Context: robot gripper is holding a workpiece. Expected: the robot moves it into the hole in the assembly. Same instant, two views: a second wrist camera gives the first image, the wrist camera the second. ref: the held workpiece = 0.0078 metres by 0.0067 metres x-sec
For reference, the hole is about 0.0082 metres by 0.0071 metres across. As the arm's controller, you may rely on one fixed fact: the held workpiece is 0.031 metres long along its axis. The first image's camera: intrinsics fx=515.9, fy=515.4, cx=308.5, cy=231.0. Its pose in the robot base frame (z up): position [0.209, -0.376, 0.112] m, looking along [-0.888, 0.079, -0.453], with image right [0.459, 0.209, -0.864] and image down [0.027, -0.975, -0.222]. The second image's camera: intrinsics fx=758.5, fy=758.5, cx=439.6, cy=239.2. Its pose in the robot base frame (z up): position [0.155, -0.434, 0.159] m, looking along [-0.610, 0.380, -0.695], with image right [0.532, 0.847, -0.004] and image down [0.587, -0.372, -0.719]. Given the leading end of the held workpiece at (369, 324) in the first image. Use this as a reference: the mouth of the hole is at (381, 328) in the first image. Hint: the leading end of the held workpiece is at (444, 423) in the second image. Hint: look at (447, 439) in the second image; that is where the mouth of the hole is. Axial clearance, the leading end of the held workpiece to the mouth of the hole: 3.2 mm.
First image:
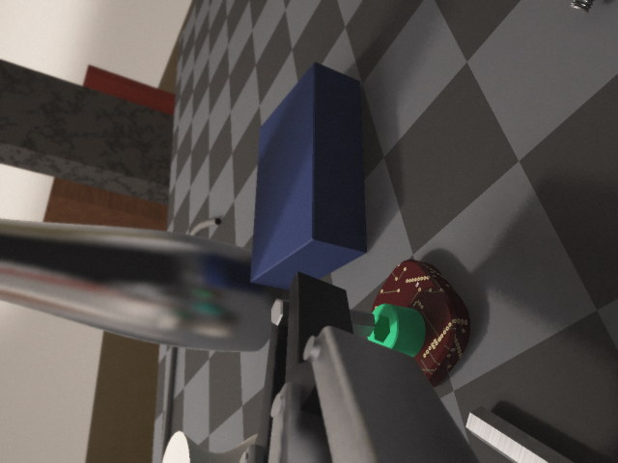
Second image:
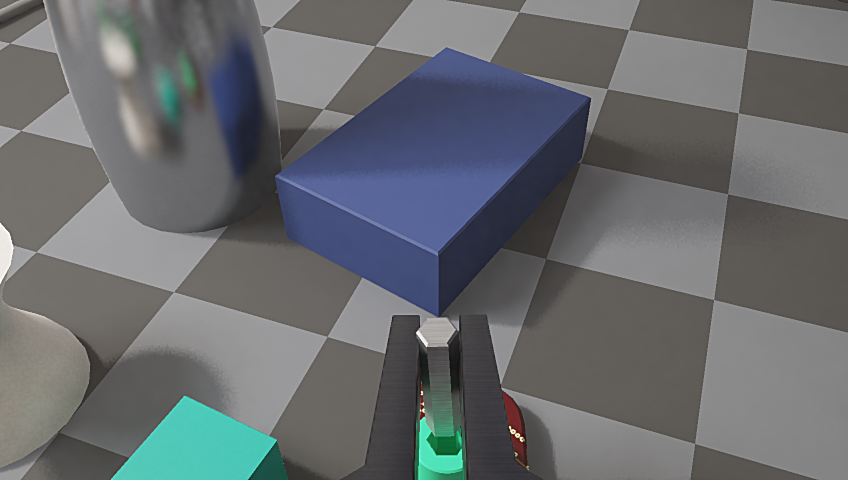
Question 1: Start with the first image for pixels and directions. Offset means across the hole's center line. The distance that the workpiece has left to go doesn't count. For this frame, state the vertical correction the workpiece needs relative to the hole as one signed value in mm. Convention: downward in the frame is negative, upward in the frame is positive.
-0.7 mm
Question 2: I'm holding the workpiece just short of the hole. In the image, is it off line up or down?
up
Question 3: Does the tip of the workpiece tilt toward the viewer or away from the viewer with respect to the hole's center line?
Toward
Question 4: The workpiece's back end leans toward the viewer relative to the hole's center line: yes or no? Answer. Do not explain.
No
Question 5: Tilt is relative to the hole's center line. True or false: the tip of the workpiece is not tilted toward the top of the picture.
False
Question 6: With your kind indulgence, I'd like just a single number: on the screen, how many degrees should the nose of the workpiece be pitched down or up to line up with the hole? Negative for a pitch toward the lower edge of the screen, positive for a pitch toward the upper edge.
-1.9°
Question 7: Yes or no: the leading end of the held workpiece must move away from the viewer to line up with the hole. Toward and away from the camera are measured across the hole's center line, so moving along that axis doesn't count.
No
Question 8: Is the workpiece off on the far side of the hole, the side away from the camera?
Yes
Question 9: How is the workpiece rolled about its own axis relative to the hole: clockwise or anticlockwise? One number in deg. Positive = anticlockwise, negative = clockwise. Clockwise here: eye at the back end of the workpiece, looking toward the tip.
0.1
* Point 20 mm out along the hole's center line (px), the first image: (324, 318)
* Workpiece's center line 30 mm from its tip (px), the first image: (278, 312)
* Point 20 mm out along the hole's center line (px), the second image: (447, 383)
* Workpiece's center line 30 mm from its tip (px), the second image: (437, 332)
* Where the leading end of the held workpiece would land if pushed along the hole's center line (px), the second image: (444, 431)
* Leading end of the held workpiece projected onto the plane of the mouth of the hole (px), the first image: (378, 325)
